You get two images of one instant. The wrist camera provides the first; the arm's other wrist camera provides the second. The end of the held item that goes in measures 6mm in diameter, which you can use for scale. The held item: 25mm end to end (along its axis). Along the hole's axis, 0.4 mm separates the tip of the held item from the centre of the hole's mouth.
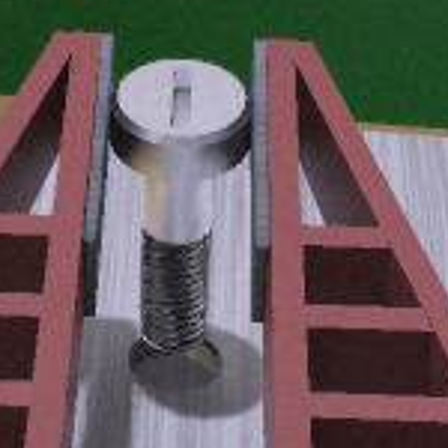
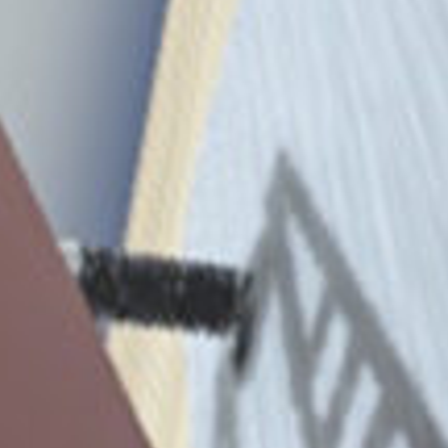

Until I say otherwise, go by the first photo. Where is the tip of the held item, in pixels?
(172, 331)

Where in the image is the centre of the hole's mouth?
(175, 359)

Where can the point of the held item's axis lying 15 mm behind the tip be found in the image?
(177, 197)

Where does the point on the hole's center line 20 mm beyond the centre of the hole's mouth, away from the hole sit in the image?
(192, 167)

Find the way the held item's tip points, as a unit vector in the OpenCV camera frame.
[-0.03, 0.79, 0.61]

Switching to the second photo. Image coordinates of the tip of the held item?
(234, 303)

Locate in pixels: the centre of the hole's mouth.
(243, 326)

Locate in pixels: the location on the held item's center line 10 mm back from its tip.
(104, 285)

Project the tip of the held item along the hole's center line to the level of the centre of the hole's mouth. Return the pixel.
(239, 304)

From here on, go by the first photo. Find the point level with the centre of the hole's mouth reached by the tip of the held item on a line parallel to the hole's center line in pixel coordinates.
(172, 334)

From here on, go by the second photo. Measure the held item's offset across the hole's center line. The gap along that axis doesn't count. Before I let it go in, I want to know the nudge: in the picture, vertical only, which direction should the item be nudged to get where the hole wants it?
Down

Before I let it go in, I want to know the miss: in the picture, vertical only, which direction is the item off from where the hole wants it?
Up

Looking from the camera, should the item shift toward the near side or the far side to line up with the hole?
Near side

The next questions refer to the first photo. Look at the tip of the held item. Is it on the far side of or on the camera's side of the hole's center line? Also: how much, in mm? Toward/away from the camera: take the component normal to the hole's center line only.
3.4 mm to the far side

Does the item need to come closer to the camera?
Yes.

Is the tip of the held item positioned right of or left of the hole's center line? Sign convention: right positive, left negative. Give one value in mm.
-0.4

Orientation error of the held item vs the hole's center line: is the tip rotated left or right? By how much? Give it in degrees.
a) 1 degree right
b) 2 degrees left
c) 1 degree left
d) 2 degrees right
d

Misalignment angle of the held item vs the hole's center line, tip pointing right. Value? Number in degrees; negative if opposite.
+2
